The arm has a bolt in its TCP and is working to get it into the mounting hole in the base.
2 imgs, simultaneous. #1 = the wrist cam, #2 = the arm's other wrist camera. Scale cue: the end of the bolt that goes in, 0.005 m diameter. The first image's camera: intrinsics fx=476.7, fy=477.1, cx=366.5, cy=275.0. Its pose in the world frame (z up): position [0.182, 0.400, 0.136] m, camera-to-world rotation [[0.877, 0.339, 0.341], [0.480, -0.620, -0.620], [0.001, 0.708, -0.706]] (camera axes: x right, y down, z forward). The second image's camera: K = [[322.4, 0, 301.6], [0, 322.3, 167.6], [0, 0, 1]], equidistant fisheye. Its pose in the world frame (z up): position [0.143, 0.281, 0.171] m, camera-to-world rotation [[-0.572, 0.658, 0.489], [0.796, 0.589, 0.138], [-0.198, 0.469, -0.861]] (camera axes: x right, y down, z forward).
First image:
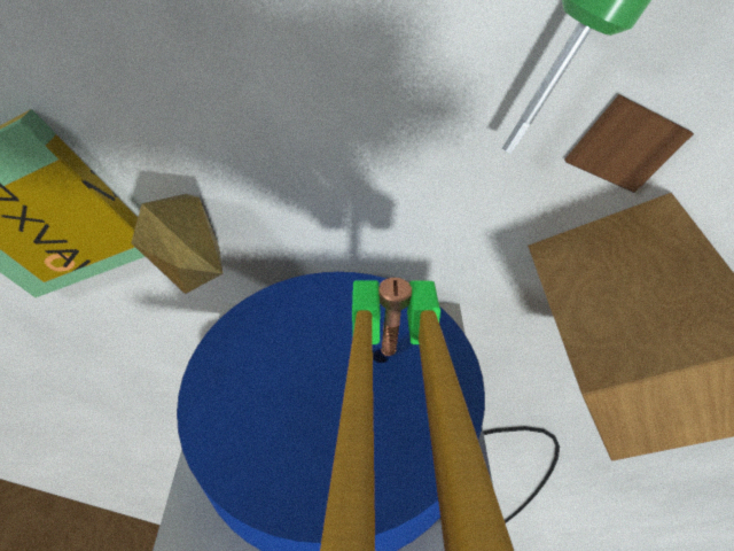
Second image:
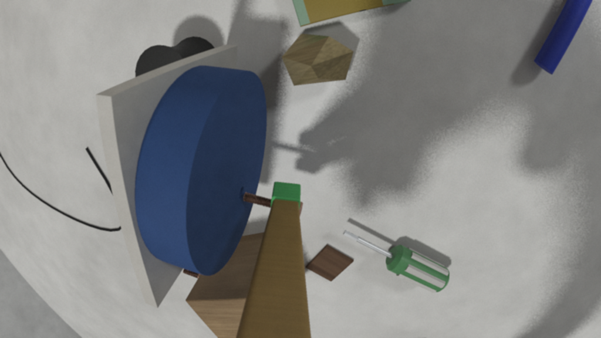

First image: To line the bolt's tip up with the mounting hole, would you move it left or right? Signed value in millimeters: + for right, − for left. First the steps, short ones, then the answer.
Tip at (388, 350), mounting hole at (381, 354)
Gap along the axis ≈ 1.4 mm
Pushed straight in, it lands at (388, 352)
Its miss has a component of 7.0 px right
Scale that way ≈ 2.99 px/mm
Offset = 7.0 / 2.99 = 2.3 mm
So: -2.3
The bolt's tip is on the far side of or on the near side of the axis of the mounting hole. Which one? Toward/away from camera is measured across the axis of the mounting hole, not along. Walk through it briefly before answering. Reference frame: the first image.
The first image: tip at (388, 350), mounting hole at (381, 354)
The second image: tip at (244, 196), mounting hole at (241, 193)
Let g be the gap along the axis, d the offset away from the first image's camera, and s the offset to the right in the first image
s ≈ 2.3 mm
In the first image it looks 1.6 mm out along the axis: 0.58 g + 0.81 d - 0.01 s = 1.6
In the second image it looks 2.0 mm out along the axis: 0.96 g + 0.23 d + 0.15 s = 2.0
Solving: g = 1.5 mm, d = 0.9 mm
So: far side
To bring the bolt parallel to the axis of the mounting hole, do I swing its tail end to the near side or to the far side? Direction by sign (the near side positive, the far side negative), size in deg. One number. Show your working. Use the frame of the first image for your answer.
If it were straight, the bolt would be seen about 36° from end-on
It's seen about 36° from end-on
Its tail end leans 36 - 36 = 0°
So: 0
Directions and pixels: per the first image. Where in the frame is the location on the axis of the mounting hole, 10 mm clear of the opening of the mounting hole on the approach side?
(382, 336)
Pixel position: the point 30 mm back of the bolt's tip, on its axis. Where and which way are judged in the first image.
(395, 288)
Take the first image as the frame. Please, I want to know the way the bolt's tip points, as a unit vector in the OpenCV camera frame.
[-0.03, 0.70, 0.71]
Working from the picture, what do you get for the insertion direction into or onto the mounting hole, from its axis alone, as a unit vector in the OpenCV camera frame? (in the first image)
[0.00, 0.71, 0.71]
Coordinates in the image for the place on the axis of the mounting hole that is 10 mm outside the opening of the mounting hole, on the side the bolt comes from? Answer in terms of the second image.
(260, 197)
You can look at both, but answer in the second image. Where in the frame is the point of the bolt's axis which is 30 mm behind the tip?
(300, 210)
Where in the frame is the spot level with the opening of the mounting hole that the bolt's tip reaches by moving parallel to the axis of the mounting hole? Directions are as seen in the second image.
(242, 195)
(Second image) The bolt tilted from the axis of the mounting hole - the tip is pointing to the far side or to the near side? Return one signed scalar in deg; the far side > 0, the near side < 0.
-1
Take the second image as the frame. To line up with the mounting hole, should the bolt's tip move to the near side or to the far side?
near side
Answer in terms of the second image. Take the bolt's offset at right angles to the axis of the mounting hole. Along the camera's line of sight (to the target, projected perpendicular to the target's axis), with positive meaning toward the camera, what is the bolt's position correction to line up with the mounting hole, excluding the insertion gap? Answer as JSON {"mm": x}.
{"mm": 2.1}
